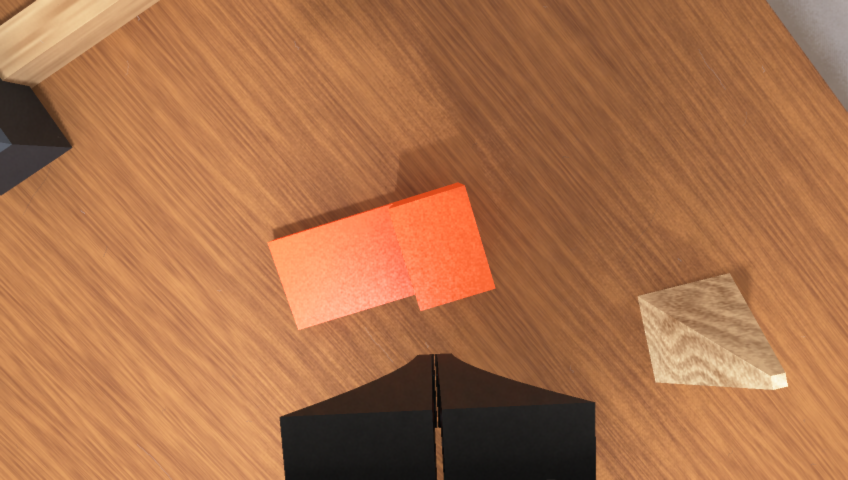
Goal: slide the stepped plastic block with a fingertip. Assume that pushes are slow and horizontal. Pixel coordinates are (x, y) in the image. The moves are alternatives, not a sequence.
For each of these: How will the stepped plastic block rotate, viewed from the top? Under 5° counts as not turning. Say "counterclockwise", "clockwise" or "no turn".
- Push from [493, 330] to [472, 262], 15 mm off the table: counterclockwise
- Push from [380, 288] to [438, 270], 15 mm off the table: counterclockwise
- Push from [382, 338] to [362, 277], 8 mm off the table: clockwise
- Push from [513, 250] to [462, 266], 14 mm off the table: clockwise
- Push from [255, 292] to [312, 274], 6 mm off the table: no turn
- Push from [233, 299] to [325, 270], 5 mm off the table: no turn
